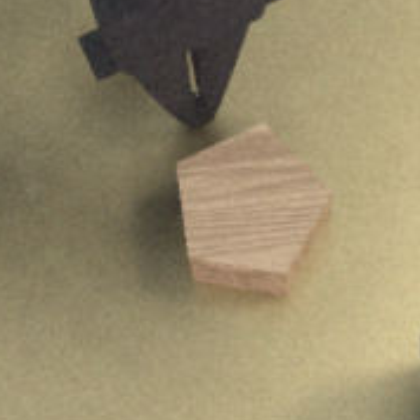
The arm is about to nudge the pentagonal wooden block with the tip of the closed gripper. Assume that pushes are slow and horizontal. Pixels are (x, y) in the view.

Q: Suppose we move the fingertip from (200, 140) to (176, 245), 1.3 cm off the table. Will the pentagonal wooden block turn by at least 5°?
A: Yes.
